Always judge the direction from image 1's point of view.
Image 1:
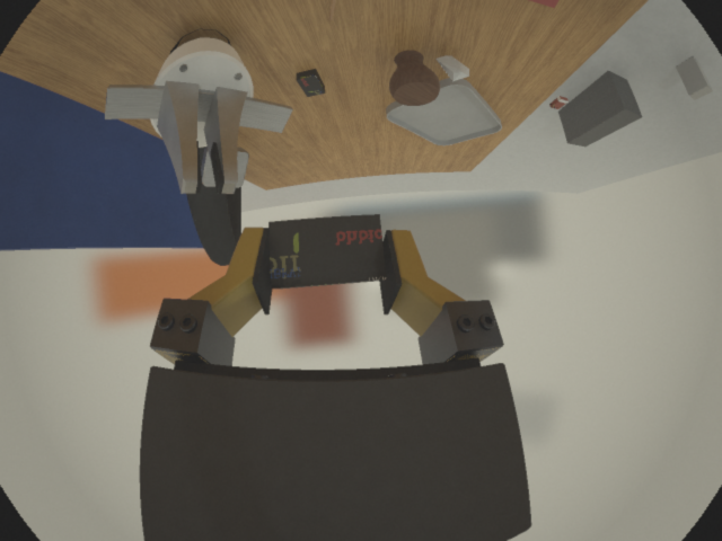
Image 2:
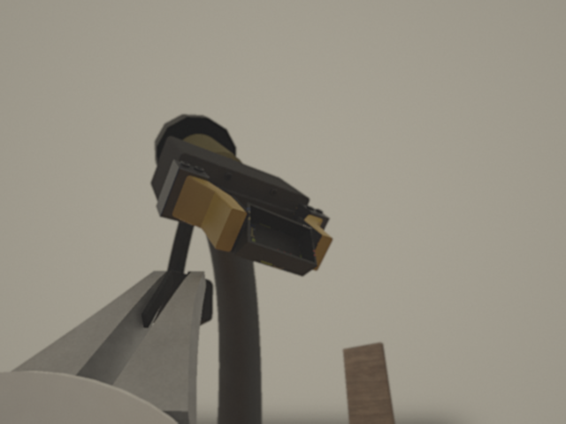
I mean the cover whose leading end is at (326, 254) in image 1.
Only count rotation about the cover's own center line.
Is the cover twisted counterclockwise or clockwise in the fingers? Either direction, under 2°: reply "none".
counterclockwise

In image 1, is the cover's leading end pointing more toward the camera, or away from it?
away

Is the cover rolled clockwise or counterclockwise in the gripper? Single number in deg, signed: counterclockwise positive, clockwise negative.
5.1
